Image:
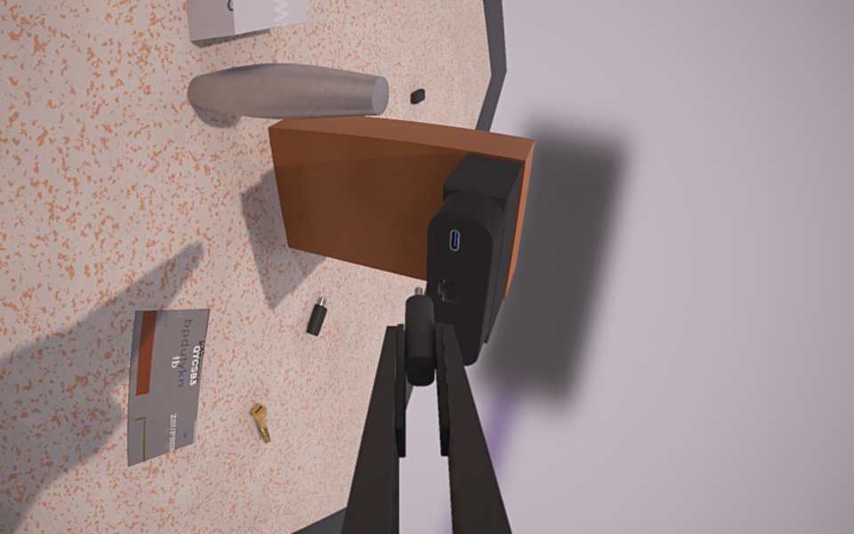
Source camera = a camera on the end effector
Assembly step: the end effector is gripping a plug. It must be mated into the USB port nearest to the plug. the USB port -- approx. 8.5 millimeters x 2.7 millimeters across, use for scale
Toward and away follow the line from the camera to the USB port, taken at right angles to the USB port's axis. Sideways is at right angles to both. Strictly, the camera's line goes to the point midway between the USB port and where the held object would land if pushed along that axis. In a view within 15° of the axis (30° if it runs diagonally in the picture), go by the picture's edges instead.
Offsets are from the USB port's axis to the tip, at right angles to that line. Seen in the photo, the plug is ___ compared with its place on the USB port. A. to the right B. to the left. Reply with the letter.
B
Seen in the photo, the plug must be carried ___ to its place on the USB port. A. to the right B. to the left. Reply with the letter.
A
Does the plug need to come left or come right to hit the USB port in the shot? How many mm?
Right, 1.0 mm
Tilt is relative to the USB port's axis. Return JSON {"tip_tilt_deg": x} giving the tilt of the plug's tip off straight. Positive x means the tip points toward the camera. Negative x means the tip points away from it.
{"tip_tilt_deg": -10}
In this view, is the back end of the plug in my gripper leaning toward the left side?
No
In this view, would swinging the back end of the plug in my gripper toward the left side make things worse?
No
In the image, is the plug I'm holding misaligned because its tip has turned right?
No
